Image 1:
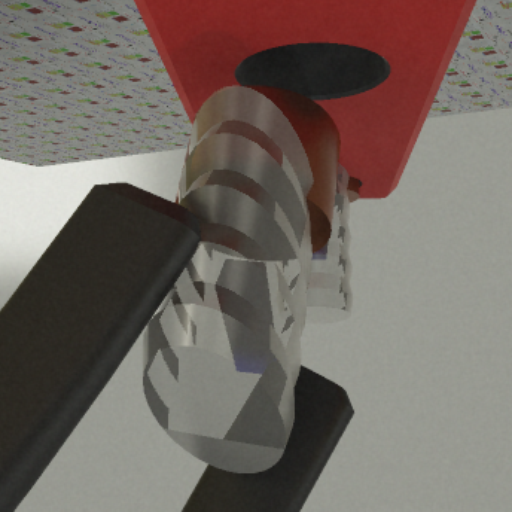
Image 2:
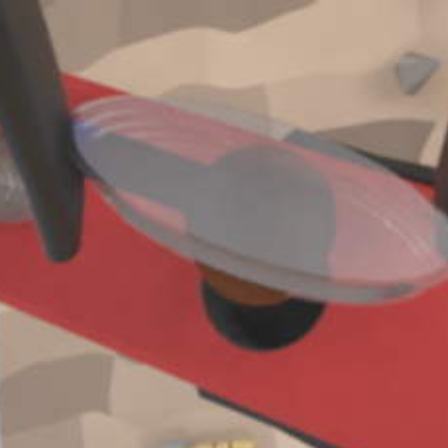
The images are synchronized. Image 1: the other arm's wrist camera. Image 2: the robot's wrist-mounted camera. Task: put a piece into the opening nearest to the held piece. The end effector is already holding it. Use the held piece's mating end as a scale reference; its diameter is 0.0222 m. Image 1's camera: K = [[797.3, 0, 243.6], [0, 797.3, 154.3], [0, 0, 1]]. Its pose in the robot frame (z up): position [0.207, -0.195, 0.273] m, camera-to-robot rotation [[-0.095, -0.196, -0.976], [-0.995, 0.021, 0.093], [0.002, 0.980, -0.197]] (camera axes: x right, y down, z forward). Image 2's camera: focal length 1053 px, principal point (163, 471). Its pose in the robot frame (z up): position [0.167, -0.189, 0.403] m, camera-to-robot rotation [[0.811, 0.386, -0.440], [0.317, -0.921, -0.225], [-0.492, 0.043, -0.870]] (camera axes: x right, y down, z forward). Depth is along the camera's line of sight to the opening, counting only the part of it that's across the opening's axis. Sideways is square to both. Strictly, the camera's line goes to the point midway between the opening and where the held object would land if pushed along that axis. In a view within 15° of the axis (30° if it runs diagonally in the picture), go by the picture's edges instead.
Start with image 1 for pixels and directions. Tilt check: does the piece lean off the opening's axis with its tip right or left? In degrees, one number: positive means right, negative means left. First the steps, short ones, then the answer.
Tip at (267, 130)
30 mm back along its center line: (236, 315)
If it were straight, that would be at (268, 334)
The difference has a component of 28.5 px left
At about 7.41 px/mm, that's 28.5 / 7.41 = 3.8 mm
Its tail end leans asin(3.8 / 30) = 7° that way, so its tip points right
So: 7

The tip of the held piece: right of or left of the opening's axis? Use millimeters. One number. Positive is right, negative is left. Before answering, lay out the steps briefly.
Tip at (267, 130), opening at (311, 74)
Gap along the axis ≈ 8.8 mm
Pushed straight in, it lands at (267, 76)
Its miss has a component of 45.0 px left
Scale that way ≈ 6.54 px/mm
Offset = 45.0 / 6.54 = 6.9 mm
So: -6.9

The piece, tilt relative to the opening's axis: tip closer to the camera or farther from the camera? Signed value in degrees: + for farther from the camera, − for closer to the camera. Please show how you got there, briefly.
If it were straight, the piece would be seen about 72° from end-on
It's seen about 54° from end-on
Its tail end leans 72 - 54 = 18° closer to the camera, so its tip points farther from the camera
So: 18

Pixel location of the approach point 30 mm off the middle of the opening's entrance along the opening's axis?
(316, 271)

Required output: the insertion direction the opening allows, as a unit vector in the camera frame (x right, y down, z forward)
[0.00, -0.96, 0.28]

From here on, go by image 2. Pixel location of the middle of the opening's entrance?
(264, 282)

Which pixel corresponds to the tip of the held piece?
(259, 236)

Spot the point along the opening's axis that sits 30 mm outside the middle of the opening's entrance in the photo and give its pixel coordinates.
(193, 264)

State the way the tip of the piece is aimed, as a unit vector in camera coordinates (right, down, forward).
[0.09, -0.09, 0.99]

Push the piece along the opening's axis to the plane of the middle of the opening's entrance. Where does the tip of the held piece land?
(277, 243)
